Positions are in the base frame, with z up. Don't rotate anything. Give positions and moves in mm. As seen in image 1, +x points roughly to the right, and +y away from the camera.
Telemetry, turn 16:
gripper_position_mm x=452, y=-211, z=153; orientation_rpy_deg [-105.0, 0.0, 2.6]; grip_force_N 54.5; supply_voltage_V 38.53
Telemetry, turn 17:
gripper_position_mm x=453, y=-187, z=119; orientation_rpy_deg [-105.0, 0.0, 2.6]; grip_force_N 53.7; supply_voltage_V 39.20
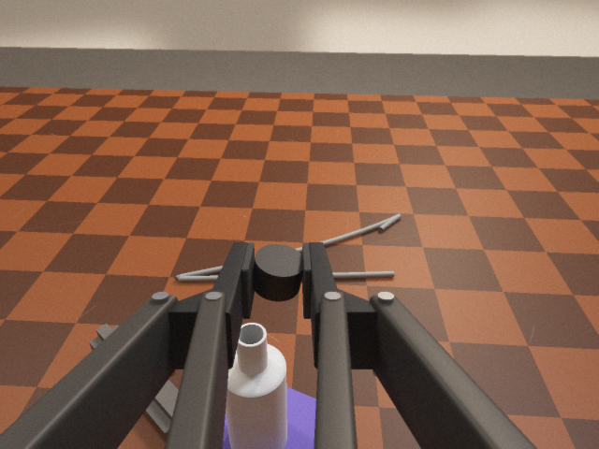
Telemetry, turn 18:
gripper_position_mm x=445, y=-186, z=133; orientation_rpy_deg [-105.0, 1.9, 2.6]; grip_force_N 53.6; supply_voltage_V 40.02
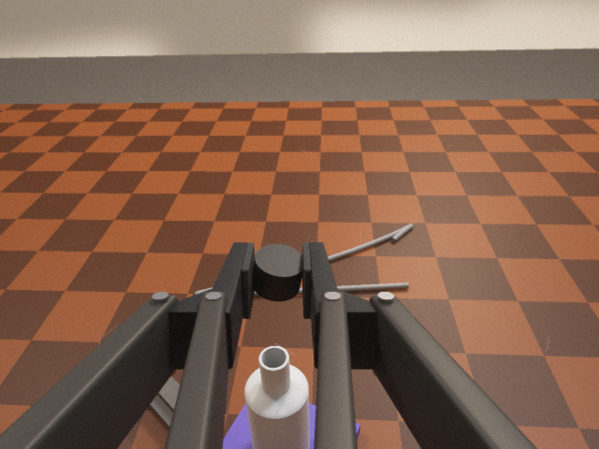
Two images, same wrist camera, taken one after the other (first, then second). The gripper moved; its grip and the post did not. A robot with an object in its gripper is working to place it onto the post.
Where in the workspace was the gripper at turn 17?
x=453, y=-187, z=119
